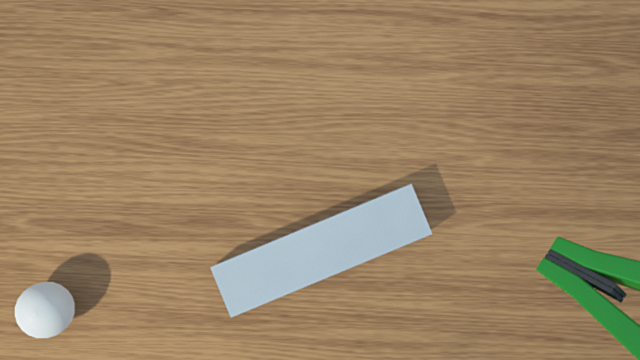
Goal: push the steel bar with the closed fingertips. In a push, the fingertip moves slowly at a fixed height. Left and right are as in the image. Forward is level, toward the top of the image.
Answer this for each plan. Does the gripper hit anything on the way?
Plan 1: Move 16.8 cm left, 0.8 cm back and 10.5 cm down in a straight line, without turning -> Yes
